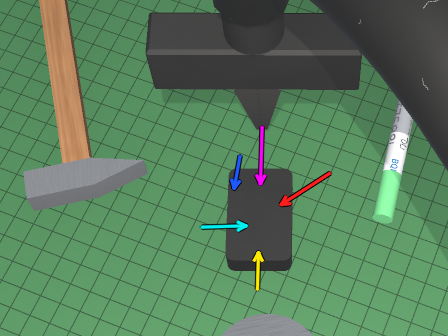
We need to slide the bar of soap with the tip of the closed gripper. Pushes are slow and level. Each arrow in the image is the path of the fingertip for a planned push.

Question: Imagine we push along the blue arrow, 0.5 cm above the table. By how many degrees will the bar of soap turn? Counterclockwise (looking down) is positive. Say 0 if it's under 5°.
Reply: 7
